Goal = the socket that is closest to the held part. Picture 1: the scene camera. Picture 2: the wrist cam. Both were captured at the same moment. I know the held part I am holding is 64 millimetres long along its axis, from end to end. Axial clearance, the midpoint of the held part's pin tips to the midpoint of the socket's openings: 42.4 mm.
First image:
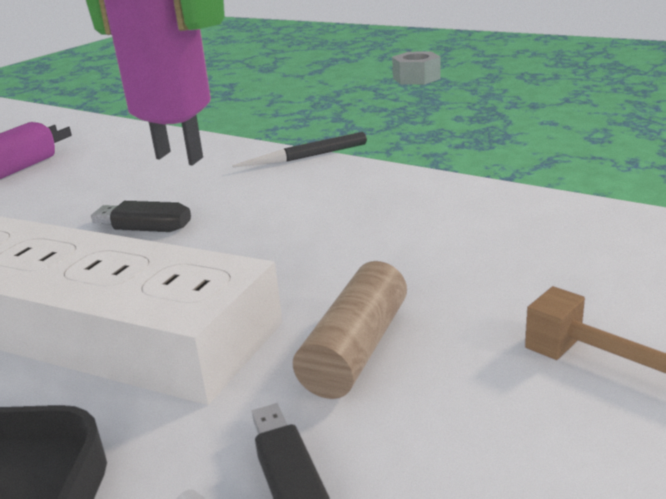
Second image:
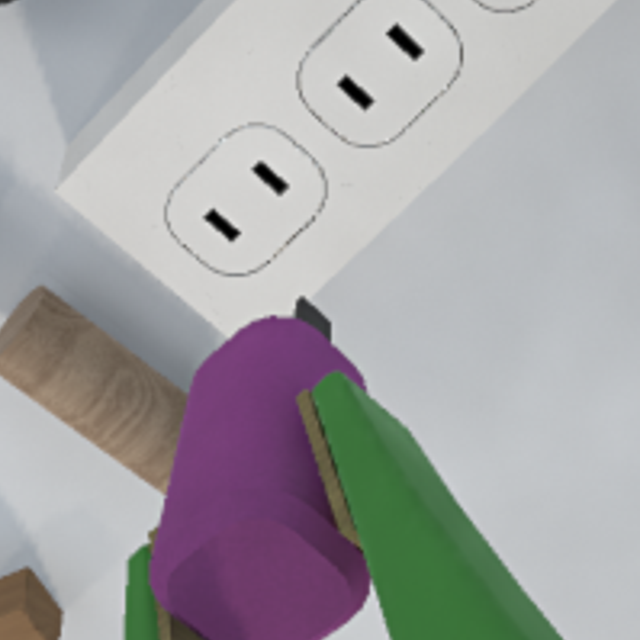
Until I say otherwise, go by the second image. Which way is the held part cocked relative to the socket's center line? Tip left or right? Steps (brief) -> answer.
Tip at x=284, y=336
50 mm back along its center line: x=265, y=523
If it were straight, that would be at x=308, y=526
The difference has a component of 42.1 px left
At about 8.3 px/mm, that's 42.1 / 8.3 = 5.1 mm
Its rear end leans asin(5.1 / 50) = 6° that way, so its tip points right
Final answer: Right
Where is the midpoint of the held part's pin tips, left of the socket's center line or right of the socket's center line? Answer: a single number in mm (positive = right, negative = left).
3.5
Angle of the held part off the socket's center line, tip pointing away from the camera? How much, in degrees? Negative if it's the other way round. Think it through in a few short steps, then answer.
Tip at x=284, y=336
50 mm back along its center line: x=265, y=523
If it were straight, that would be at x=308, y=526
The difference has a component of 7.1 px towards the camera
At about 6.7 px/mm, that's 7.1 / 6.7 = 1.1 mm
Its rear end leans asin(1.1 / 50) = 1° that way, so its tip points away from the camera
Final answer: 1
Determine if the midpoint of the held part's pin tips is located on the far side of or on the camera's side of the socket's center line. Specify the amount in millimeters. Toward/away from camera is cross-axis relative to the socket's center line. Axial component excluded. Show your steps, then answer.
The second image: tip at x=284, y=336, socket at x=246, y=201
The first image: tip at x=179, y=159, socket at x=186, y=282
Let g be the gap along the axis, d the offset away from the second image's camera, and s the offset to the right in the second image
s ≈ 3.5 mm
In the second image it looks 21.2 mm out along the axis: 0.36 g + 0.93 d - 0.02 s = 21.2
In the first image it looks 39.4 mm out along the axis: 0.88 g + 0.09 d + 0.47 s = 39.4
Solving: g = 42.2 mm, d = 6.5 mm
Final answer: 6.5 mm to the far side
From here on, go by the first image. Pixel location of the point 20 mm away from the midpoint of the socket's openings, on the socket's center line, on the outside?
x=175, y=230
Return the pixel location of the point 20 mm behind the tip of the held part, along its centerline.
x=169, y=100
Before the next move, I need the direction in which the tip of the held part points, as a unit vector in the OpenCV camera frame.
[0.04, 0.83, 0.55]
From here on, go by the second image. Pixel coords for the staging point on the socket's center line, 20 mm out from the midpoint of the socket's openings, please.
x=250, y=244
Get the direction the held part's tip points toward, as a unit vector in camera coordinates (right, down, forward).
[0.21, -0.41, 0.89]
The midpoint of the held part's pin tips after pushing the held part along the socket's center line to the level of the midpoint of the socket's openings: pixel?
x=269, y=231
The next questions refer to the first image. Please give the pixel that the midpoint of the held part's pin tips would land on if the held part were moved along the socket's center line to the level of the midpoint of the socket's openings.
x=200, y=273
